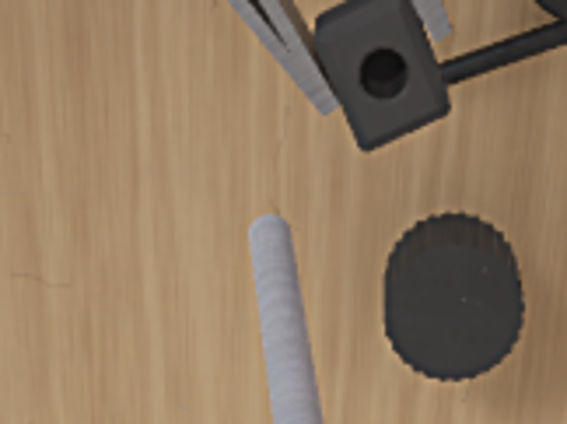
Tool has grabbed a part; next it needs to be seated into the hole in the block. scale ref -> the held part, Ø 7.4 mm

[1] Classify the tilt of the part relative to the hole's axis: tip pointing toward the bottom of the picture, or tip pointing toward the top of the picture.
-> up
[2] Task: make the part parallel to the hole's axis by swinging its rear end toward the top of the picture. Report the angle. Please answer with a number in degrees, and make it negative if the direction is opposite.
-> 12
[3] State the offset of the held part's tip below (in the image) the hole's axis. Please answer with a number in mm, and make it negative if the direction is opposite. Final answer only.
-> 24.5
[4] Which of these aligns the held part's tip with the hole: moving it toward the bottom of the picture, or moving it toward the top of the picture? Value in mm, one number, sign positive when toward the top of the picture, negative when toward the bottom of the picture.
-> 24.5
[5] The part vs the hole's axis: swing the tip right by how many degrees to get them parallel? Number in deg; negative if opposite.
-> 7
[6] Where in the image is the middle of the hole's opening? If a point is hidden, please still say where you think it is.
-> [384, 75]
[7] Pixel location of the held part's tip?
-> [270, 234]
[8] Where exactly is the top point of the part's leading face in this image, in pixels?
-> [269, 214]
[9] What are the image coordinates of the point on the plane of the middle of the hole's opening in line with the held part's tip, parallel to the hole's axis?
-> [271, 224]
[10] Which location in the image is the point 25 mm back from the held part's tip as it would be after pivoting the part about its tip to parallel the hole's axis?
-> [262, 283]
